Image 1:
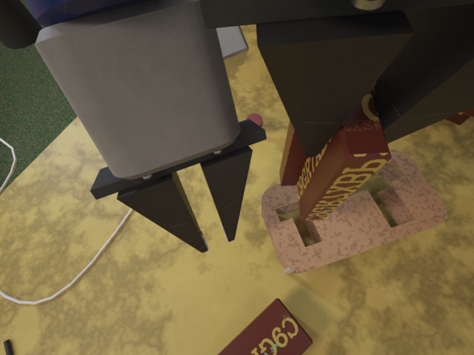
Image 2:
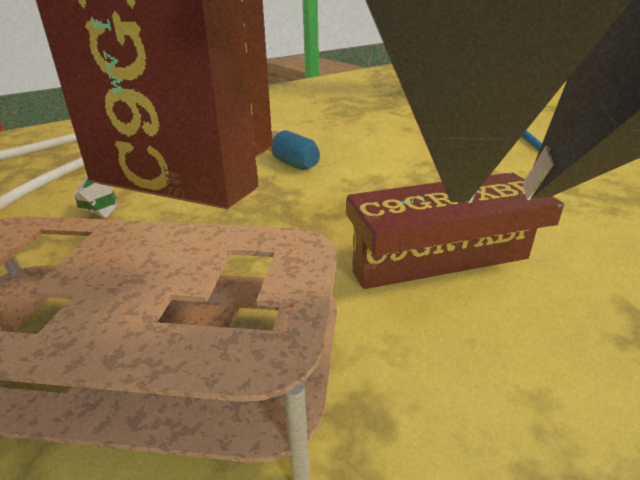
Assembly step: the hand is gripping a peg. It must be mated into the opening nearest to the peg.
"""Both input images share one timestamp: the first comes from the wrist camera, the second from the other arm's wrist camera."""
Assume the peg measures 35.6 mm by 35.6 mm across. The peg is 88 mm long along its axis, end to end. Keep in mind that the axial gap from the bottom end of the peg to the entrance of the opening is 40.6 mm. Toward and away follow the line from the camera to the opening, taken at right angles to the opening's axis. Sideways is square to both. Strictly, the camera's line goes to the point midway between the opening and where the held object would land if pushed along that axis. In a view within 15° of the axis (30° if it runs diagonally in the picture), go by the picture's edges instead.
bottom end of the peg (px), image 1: (307, 195)
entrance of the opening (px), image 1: (304, 222)
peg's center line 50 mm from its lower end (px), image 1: (327, 161)
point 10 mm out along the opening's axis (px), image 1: (306, 219)
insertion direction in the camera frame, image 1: [0.09, 0.43, 0.90]
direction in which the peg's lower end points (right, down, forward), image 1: [0.08, 0.40, 0.91]
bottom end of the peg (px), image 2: (208, 169)
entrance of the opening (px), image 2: (237, 284)
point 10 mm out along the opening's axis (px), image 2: (233, 256)
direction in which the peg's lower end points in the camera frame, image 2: [0.01, 0.87, 0.49]
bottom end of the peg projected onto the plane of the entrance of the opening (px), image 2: (231, 304)
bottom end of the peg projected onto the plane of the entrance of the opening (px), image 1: (298, 212)
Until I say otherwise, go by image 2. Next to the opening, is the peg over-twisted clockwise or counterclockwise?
clockwise
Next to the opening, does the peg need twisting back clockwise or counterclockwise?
counterclockwise
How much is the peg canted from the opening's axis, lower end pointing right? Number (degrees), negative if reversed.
-1
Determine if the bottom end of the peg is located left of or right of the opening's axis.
left
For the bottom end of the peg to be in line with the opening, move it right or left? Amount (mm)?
right, 2.6 mm
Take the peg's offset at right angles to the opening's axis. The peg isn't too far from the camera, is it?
No, it isn't.
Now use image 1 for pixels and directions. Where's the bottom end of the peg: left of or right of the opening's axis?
left
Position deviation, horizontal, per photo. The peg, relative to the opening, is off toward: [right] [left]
Left
